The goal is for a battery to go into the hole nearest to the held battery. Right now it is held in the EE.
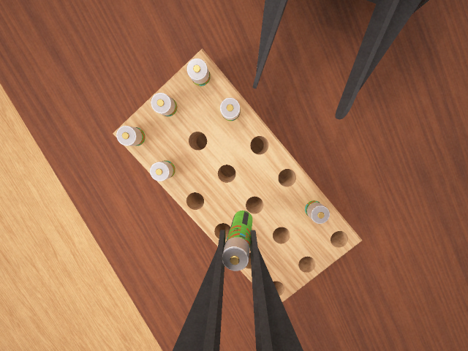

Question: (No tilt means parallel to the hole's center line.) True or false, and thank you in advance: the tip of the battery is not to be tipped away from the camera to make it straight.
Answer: False
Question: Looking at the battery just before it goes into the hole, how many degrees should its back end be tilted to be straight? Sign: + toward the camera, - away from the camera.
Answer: +4°
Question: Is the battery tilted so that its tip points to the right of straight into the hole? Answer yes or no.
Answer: yes
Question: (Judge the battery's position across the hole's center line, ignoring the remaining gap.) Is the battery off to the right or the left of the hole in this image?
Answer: The left
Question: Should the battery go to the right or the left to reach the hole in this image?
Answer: The right
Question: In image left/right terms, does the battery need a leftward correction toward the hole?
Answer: No
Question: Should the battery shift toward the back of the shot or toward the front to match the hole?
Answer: Toward the front
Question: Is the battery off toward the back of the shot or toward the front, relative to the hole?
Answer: Toward the back
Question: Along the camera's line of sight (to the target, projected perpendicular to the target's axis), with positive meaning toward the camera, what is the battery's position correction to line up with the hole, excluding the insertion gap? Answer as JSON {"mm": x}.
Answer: {"mm": 3.5}
